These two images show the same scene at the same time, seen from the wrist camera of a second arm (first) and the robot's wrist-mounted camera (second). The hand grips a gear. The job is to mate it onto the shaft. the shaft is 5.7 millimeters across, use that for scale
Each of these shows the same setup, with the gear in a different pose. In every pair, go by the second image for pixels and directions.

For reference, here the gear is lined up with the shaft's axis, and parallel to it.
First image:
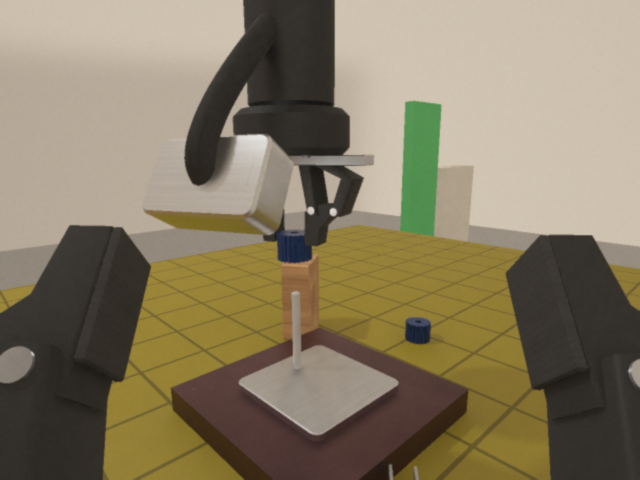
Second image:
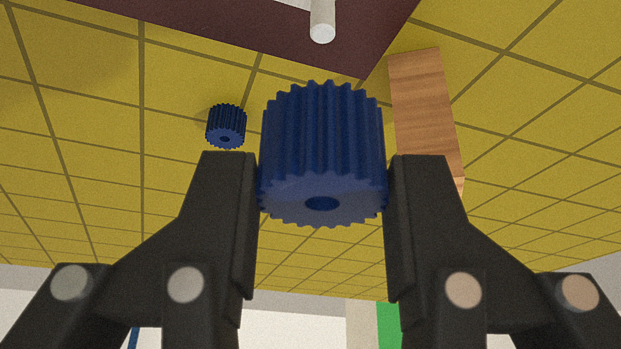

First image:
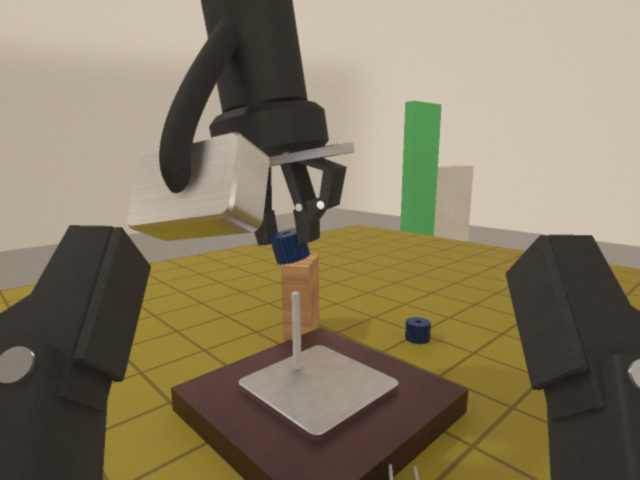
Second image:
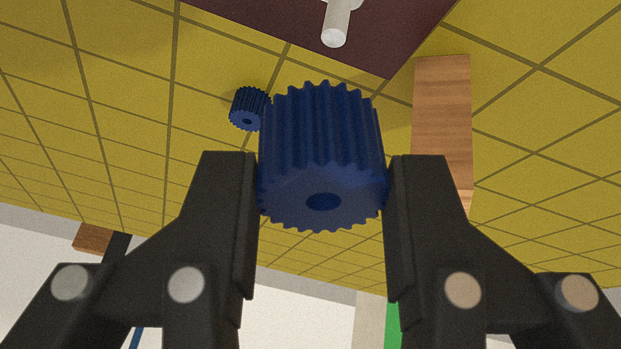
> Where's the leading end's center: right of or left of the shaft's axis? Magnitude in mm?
0 mm
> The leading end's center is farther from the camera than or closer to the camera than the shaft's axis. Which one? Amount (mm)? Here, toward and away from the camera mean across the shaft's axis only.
closer, 1 mm

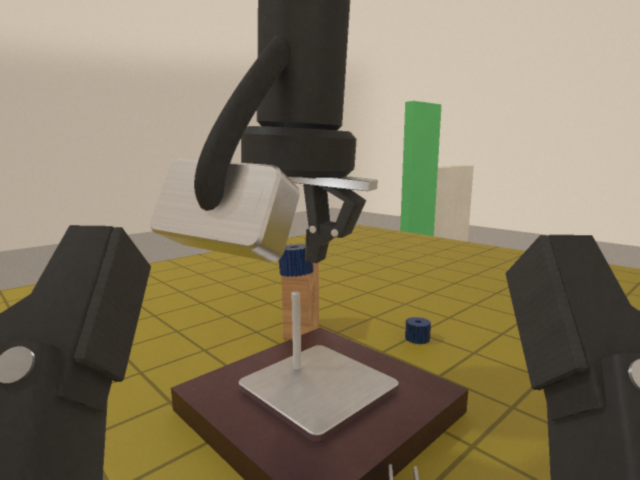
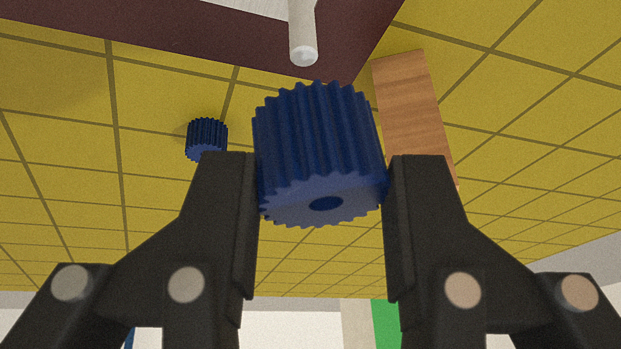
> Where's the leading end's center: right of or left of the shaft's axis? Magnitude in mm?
right, 1 mm
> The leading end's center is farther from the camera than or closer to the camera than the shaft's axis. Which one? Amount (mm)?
farther, 3 mm
